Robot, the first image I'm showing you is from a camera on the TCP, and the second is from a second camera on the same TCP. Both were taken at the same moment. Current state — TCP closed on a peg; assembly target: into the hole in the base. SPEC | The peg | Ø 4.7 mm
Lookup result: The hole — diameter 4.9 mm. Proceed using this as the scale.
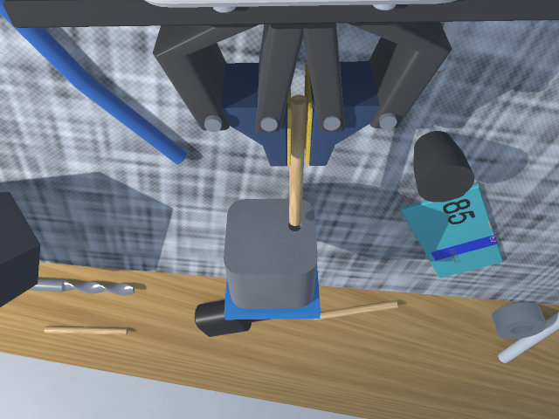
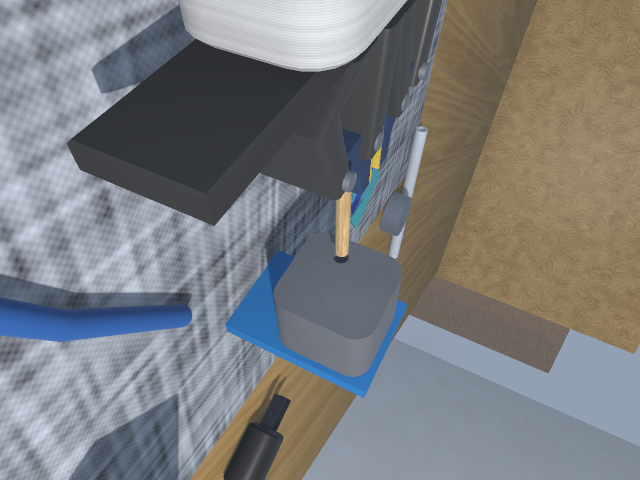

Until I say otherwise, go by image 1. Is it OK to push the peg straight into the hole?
Yes. It's lined up and straight, so push it straight in.
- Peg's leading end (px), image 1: (295, 221)
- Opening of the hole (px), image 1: (295, 225)
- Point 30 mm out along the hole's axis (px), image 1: (296, 173)
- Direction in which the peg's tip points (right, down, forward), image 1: [0.01, 0.63, 0.78]
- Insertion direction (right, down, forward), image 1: [0.01, 0.63, 0.78]
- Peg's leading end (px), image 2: (341, 251)
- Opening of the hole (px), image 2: (341, 257)
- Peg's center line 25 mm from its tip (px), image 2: (343, 200)
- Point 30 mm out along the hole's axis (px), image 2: (343, 196)
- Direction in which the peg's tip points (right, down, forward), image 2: [0.01, 0.63, 0.78]
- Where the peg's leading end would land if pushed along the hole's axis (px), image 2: (341, 257)
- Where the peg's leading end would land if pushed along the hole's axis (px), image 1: (295, 225)
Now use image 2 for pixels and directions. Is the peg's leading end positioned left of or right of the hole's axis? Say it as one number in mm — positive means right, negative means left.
0.1
